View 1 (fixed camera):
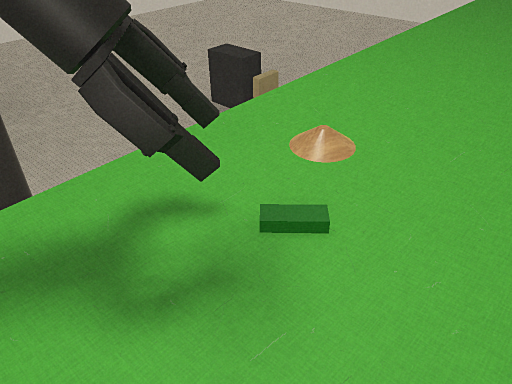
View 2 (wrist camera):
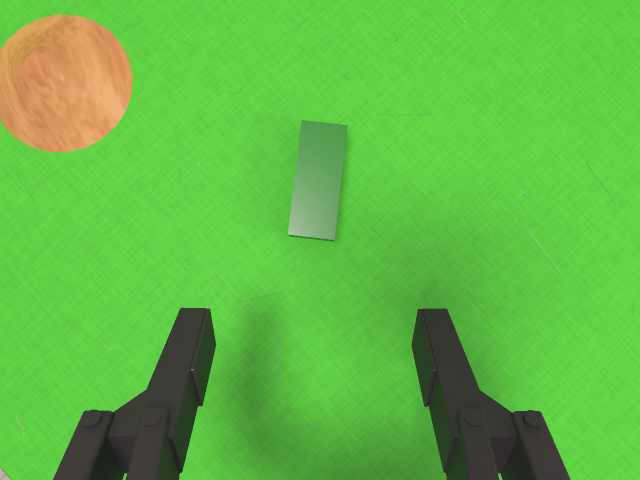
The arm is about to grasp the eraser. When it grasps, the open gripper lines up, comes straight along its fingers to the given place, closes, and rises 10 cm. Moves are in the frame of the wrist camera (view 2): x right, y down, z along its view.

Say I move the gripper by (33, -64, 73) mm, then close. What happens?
A finger hits the eraser on the way in.

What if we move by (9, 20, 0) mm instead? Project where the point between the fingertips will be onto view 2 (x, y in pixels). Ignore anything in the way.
(340, 387)

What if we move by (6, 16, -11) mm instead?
(331, 383)
